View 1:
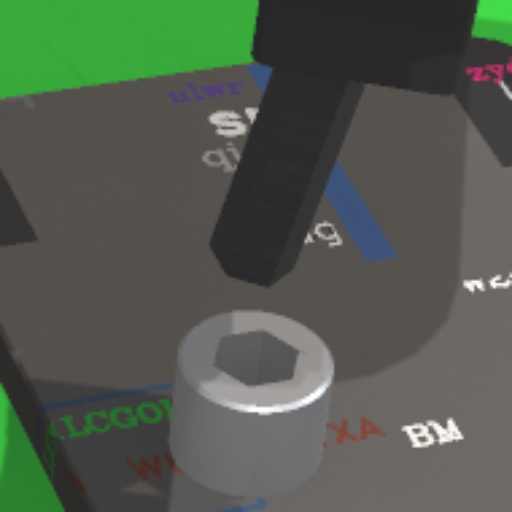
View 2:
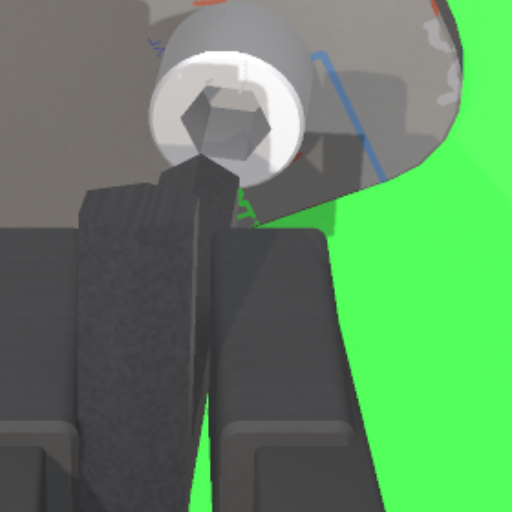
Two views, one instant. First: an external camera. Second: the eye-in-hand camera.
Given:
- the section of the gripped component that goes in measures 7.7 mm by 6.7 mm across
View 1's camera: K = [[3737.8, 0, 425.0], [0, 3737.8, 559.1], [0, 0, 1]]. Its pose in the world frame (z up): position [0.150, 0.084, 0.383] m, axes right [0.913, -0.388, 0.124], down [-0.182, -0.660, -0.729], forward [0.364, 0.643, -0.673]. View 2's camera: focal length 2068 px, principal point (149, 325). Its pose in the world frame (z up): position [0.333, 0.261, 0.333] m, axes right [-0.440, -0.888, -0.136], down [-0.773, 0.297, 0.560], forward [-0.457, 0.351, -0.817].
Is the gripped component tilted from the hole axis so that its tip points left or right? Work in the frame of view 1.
Left
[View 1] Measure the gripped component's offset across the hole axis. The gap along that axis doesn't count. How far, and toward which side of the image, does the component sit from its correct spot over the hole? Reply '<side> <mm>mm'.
left 2mm
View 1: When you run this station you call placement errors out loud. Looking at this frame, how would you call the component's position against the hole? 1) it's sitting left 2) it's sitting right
1
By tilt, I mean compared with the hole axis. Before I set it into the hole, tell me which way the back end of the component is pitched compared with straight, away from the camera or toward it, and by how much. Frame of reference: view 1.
Toward the camera by 2°
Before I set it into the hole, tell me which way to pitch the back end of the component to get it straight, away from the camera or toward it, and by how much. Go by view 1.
Away from the camera by 2°
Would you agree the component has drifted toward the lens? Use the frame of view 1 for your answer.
No
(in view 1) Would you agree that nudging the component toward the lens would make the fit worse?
No
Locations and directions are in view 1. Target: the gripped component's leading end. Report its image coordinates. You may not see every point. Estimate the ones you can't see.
(249, 260)
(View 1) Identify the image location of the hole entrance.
(256, 358)
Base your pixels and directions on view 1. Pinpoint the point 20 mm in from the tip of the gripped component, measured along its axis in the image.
(315, 86)
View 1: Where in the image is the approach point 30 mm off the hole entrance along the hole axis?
(290, 81)
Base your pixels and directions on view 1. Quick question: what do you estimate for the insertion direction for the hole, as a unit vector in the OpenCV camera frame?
[-0.12, 0.73, 0.67]
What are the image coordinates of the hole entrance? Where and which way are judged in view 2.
(225, 123)
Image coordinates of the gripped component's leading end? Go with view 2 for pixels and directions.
(199, 194)
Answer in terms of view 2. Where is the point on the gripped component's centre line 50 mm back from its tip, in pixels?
(138, 463)
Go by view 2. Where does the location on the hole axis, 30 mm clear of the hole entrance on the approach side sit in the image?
(184, 311)
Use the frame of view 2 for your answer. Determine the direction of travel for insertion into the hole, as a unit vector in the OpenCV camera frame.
[0.14, -0.56, 0.82]
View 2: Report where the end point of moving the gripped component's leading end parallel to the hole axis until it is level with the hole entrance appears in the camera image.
(212, 138)
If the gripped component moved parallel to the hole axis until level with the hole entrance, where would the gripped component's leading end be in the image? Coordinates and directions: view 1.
(239, 347)
